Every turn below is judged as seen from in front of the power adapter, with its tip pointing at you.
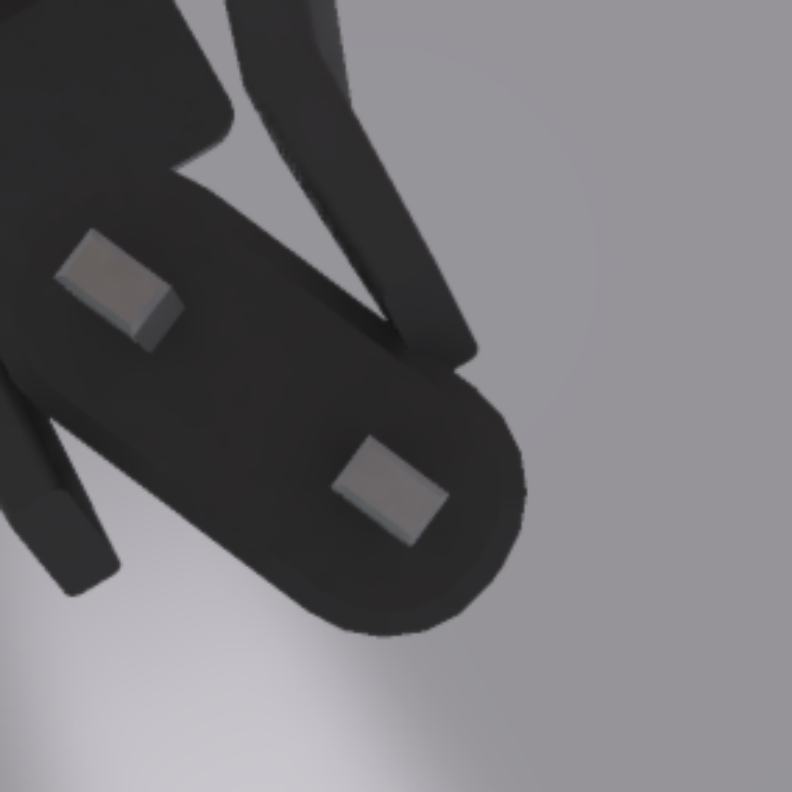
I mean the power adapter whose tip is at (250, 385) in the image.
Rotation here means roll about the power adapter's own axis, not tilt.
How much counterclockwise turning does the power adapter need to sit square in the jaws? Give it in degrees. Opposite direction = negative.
-22
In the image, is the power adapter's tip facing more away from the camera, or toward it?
Toward
